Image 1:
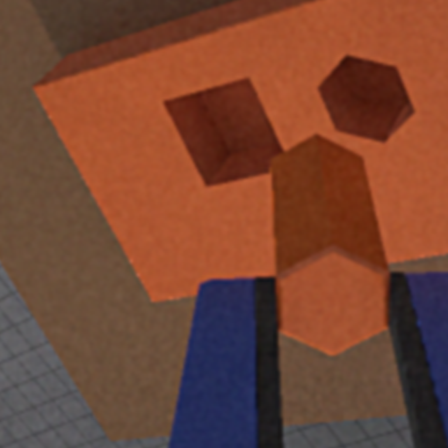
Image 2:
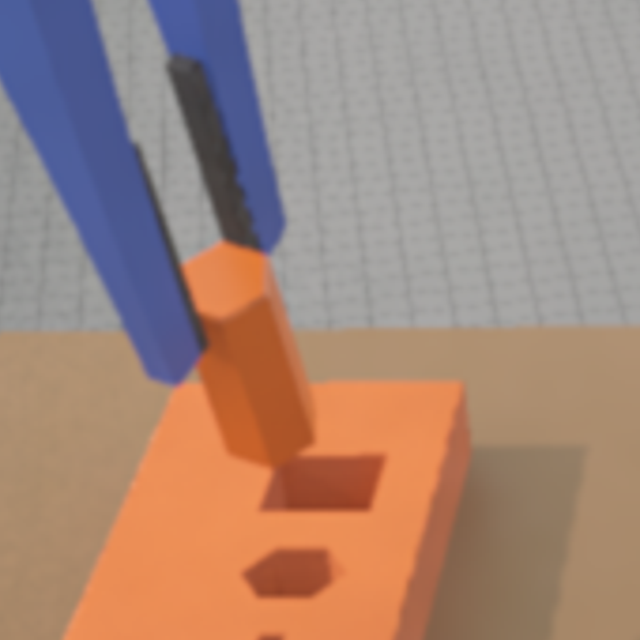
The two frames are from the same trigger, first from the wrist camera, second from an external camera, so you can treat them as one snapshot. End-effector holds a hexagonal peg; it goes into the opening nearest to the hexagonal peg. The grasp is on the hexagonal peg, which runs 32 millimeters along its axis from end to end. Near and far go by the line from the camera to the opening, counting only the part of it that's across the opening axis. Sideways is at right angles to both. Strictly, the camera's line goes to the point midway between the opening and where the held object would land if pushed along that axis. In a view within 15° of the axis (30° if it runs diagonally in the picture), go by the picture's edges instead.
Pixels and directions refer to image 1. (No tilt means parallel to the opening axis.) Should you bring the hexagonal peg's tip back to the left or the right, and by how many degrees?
The right, 15°

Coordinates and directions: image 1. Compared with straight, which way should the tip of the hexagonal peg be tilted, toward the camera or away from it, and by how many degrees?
Toward the camera, 17°

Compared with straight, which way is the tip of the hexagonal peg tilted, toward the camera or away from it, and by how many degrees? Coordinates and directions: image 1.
Away from the camera, 17°

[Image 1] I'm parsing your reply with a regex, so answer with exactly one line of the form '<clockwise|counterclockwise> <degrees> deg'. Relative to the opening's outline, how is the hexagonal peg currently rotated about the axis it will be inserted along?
clockwise 23 deg

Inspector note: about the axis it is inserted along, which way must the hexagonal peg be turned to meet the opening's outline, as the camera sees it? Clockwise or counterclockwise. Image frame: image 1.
counterclockwise
